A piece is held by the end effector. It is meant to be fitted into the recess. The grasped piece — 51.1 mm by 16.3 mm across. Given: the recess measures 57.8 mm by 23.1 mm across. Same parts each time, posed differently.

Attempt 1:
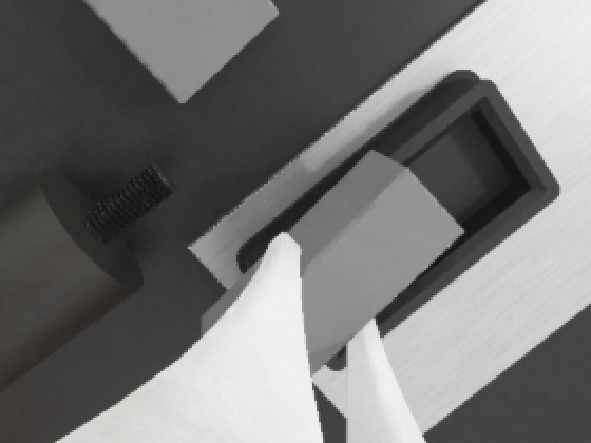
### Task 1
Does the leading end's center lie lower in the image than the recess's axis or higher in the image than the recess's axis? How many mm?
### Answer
Lower, 4.5 mm
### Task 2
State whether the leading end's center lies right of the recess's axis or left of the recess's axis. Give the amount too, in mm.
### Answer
Left, 22.4 mm
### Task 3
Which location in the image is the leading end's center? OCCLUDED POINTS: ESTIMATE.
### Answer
(310, 258)
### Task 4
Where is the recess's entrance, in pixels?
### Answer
(408, 233)
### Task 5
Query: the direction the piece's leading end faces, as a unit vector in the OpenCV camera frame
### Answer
[-0.16, -0.30, 0.94]

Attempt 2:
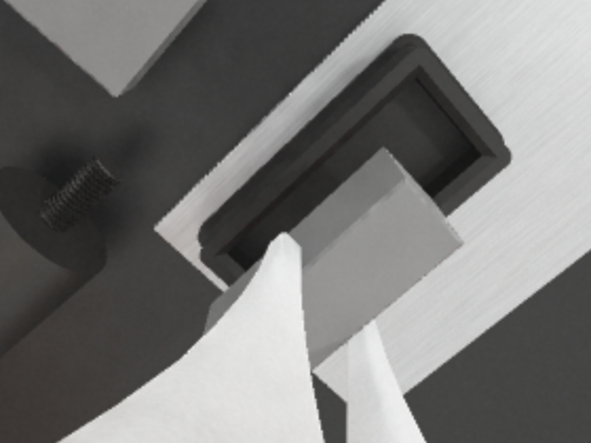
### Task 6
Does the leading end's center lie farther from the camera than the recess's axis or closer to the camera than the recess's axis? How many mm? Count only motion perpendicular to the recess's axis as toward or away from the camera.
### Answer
Farther, 6.1 mm
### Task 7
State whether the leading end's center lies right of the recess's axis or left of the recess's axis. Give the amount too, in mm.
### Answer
Left, 8.9 mm
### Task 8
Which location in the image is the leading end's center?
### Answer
(319, 253)
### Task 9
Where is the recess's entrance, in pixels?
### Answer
(352, 208)
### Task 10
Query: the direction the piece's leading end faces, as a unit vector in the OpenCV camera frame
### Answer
[-0.04, -0.38, 0.92]

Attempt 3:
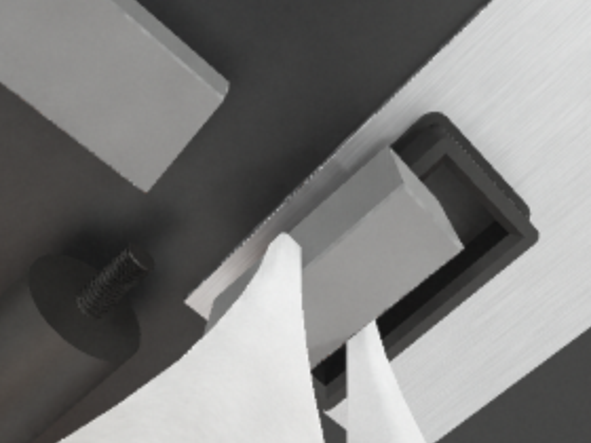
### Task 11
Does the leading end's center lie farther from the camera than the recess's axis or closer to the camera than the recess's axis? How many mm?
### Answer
Closer, 12.7 mm
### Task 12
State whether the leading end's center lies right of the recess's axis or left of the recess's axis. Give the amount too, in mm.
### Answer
Left, 11.3 mm
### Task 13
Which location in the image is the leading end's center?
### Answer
(322, 250)
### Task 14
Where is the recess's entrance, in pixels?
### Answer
(380, 288)
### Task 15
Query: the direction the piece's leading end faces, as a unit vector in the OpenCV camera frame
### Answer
[0.00, -0.42, 0.91]

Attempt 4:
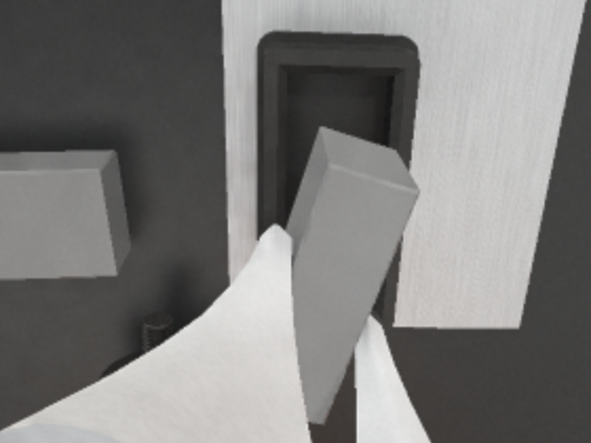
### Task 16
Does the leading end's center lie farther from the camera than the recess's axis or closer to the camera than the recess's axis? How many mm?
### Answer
Farther, 4.7 mm
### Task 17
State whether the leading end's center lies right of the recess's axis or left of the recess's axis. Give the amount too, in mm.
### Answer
Left, 5.2 mm
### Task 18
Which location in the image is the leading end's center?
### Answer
(318, 248)
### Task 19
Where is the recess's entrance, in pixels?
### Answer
(335, 204)
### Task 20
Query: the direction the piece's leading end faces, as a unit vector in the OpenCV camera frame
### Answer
[-0.05, -0.44, 0.90]

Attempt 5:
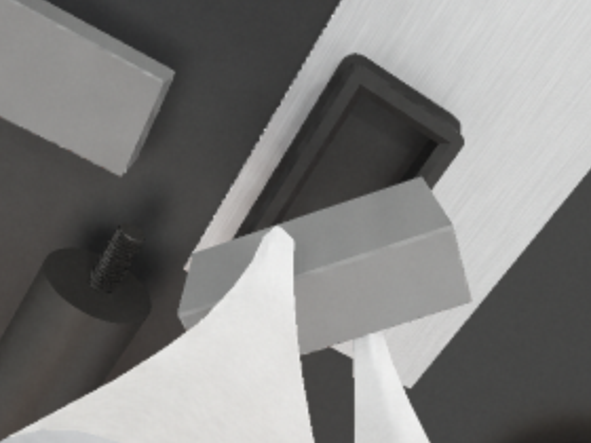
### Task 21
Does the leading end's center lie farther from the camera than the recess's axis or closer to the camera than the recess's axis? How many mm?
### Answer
Closer, 4.0 mm
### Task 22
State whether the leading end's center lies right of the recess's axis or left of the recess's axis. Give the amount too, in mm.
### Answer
Left, 5.5 mm
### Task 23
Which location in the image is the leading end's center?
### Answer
(317, 247)
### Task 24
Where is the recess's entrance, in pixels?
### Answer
(337, 216)
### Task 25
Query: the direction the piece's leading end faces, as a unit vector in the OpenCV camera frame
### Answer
[-0.06, -0.45, 0.89]

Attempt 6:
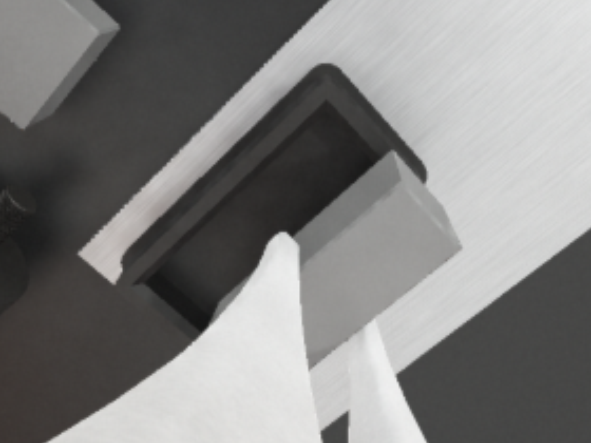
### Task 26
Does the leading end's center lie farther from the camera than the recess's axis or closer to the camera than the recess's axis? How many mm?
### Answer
Farther, 0.8 mm
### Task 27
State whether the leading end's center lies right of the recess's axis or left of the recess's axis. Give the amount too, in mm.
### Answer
Right, 13.7 mm
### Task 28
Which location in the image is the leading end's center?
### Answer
(327, 254)
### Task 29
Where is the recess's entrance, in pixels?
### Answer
(266, 241)
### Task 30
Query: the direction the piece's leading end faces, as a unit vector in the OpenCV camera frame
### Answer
[0.05, -0.37, 0.93]

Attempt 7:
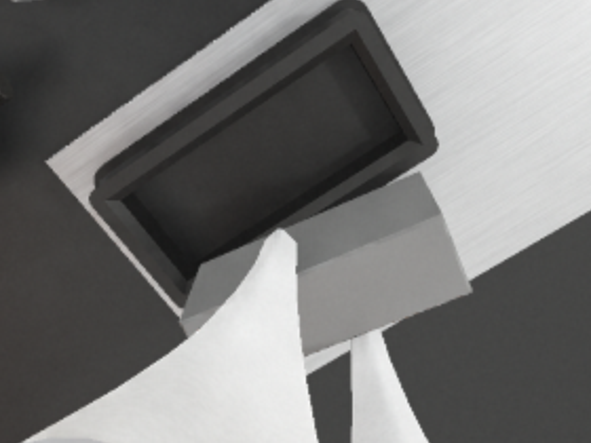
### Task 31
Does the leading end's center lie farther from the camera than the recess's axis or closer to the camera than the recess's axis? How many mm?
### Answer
Farther, 17.8 mm
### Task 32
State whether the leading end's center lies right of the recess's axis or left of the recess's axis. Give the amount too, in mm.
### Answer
Right, 11.1 mm
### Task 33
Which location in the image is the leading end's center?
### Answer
(322, 250)
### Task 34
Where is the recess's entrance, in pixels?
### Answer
(263, 173)
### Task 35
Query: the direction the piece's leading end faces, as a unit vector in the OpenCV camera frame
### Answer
[0.00, -0.42, 0.91]

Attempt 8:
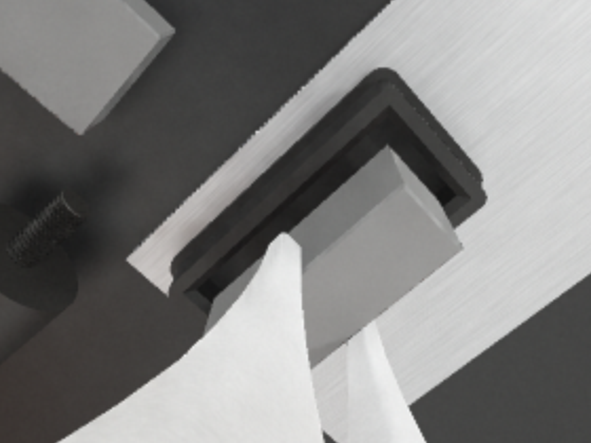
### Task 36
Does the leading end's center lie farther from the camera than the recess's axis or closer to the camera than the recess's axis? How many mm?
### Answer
0.0 mm
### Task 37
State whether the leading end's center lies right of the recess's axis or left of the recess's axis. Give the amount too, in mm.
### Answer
0.0 mm
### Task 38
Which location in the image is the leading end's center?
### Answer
(322, 250)
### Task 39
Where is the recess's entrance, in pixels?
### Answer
(322, 247)
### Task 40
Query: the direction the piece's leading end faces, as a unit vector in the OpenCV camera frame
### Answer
[0.00, -0.42, 0.91]
